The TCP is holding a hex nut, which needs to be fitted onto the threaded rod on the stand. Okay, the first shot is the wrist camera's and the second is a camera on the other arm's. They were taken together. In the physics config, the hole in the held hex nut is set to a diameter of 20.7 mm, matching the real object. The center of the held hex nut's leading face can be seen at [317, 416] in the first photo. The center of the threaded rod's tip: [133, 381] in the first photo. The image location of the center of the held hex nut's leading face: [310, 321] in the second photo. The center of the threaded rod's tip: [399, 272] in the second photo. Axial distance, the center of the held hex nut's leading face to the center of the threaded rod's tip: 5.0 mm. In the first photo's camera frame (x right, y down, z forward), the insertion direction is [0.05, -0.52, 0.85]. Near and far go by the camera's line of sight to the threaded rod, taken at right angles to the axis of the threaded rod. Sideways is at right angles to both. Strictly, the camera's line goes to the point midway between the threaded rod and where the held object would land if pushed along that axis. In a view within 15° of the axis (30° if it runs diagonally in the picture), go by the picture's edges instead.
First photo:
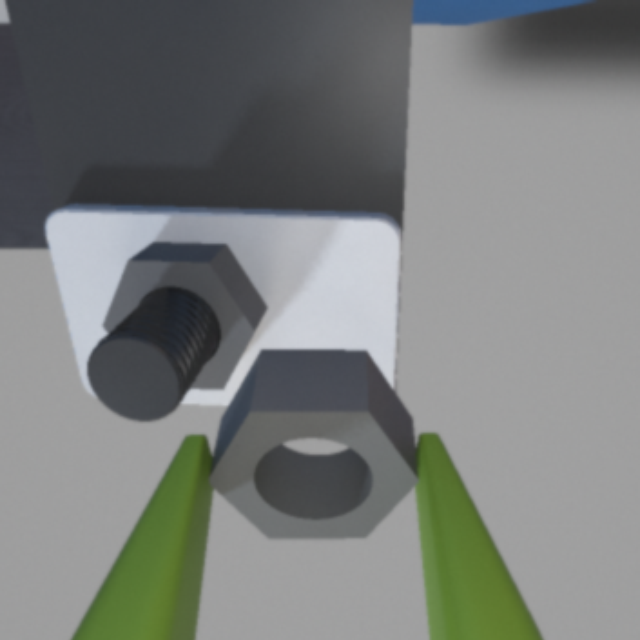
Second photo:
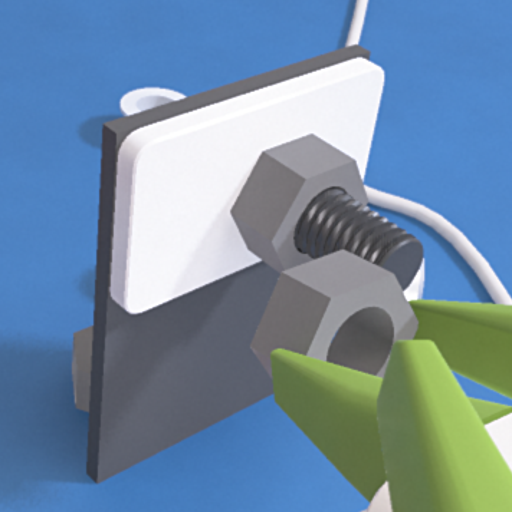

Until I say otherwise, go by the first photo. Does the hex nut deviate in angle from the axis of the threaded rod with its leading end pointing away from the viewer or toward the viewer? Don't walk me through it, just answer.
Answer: Toward
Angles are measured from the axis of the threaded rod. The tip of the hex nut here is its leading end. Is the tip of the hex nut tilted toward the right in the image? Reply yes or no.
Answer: no
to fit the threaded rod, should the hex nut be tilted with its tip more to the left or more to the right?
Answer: right
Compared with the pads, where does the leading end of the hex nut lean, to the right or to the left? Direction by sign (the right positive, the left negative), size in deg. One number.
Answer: 1
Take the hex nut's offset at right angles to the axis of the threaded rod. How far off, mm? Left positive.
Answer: -34.3 mm
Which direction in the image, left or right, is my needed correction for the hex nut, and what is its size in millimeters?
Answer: Left, 34.3 mm
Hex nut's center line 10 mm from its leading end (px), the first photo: [315, 453]
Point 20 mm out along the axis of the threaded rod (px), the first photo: [90, 432]
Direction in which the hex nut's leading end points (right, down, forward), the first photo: [-0.02, -0.68, 0.73]
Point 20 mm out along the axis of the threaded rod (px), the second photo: [458, 312]
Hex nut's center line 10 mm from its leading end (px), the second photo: [339, 337]
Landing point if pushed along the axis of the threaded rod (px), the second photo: [296, 310]
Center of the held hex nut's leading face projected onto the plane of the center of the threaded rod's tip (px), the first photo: [320, 404]
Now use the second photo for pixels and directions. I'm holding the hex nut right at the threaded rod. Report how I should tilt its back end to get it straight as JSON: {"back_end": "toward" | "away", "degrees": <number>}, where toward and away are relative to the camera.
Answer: {"back_end": "away", "degrees": 11}
